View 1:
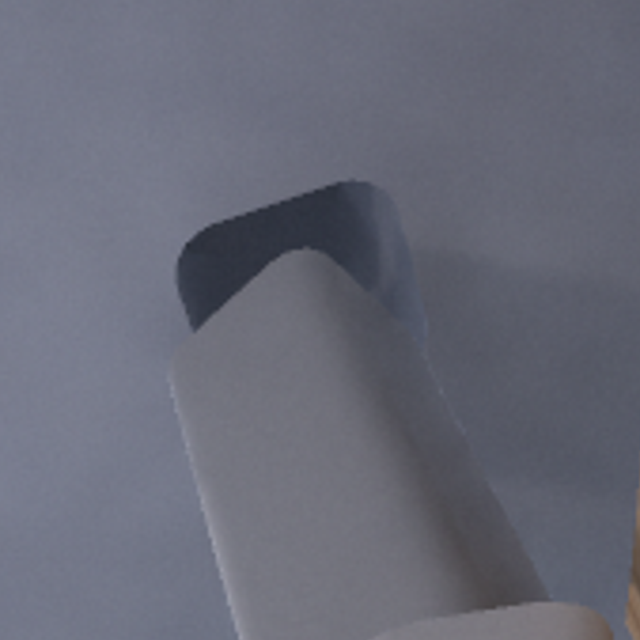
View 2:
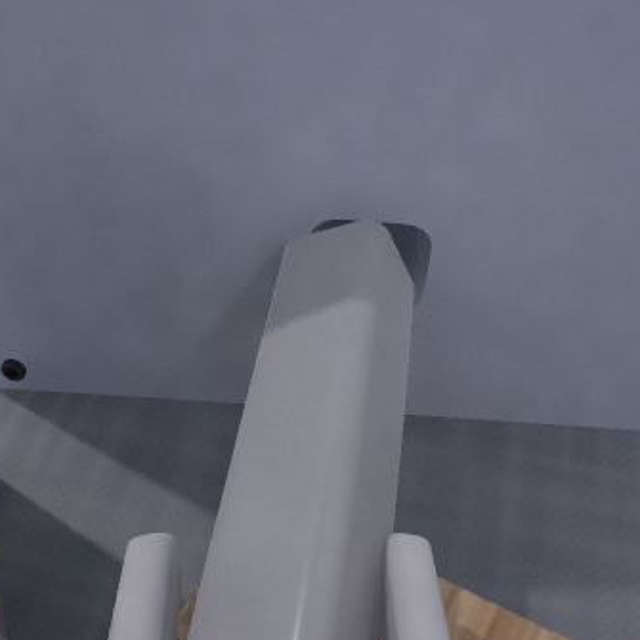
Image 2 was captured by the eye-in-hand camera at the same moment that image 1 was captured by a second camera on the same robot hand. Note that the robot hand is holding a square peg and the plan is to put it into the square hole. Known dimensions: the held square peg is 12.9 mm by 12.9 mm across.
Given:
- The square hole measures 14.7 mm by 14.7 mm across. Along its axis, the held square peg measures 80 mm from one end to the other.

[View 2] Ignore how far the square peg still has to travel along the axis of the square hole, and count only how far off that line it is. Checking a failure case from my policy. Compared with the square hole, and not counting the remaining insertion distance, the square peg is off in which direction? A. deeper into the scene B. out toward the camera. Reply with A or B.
B
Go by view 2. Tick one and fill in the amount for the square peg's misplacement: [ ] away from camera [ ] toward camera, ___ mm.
Toward camera, 2 mm
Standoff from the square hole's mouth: 3 mm
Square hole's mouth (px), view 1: (305, 303)
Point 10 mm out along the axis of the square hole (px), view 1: (338, 377)
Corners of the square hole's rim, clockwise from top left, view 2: (309, 217), (435, 226), (418, 314), (306, 307)
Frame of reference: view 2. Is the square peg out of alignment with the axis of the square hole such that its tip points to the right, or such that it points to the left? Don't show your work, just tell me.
Right
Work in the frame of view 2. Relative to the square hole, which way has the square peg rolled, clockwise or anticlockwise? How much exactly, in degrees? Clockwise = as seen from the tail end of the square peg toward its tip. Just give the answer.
27° anticlockwise
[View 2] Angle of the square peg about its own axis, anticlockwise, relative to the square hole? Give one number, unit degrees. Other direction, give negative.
27
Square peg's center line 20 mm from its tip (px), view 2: (328, 401)
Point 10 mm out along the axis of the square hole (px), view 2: (367, 327)
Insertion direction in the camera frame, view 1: [-0.33, -0.56, 0.76]
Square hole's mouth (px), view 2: (367, 268)
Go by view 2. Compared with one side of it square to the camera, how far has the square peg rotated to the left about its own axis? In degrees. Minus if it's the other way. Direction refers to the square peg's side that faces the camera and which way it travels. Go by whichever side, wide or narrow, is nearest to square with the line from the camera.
30
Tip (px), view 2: (350, 270)
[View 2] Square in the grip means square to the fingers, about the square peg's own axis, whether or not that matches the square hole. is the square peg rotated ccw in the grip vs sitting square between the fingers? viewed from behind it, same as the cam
yes
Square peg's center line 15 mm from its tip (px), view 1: (352, 507)
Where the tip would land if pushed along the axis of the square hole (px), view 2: (350, 255)
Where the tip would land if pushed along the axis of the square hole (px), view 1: (286, 343)
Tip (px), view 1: (294, 361)
